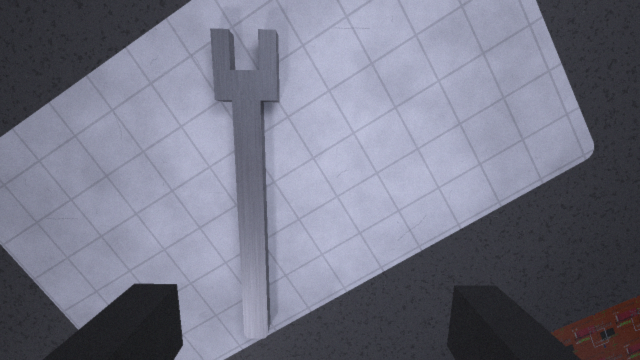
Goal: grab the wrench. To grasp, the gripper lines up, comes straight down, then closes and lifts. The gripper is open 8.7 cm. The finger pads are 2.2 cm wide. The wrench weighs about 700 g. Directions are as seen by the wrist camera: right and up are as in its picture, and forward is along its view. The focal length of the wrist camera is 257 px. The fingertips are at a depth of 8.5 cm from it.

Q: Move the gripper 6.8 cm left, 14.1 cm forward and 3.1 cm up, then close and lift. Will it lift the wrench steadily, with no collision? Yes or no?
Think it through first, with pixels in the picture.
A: Open fingertips: (191, 193) and (291, 194)
Their height above the table: 0.5 cm
Way in: clear.
The fingers overlap it by 0.9 cm from their tips.
Width at the pads: 2.2 cm
Once gripped, the pads press on it head-on.
Weight: about 700 g
Center of mass: (251, 185), 0.8 cm horizontally from the middle of where it's gripped
The pads can hold that.
Answer: Yes
